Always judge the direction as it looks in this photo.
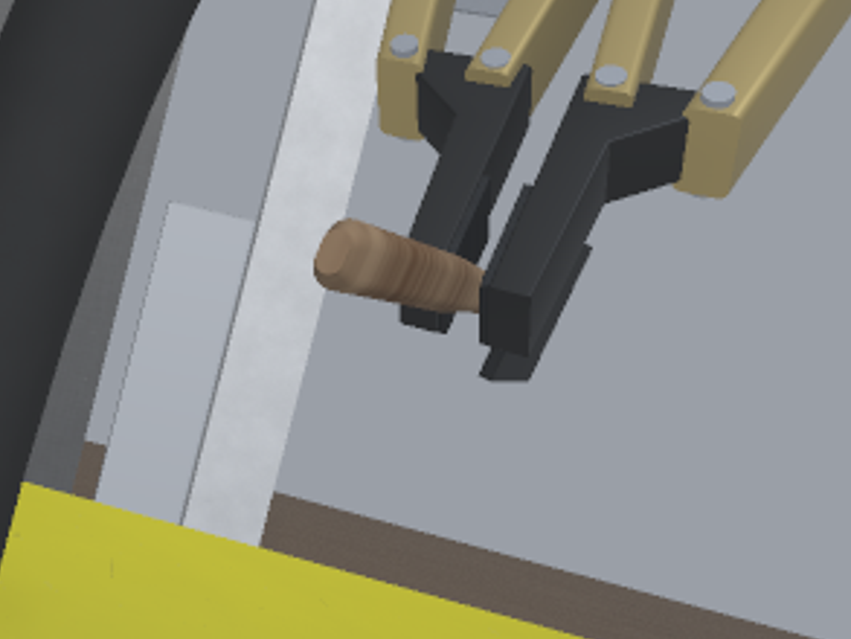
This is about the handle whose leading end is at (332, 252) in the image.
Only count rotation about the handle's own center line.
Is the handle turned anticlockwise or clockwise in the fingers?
Clockwise
